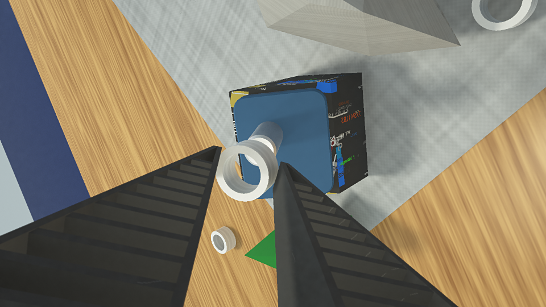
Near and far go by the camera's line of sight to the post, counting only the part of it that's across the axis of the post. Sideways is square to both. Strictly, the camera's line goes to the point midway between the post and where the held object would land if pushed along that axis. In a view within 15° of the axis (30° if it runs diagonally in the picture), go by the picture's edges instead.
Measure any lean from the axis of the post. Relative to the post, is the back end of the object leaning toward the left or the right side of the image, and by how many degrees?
Toward the left side, 12.0 degrees
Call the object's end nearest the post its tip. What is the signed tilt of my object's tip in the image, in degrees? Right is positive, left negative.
12.0°
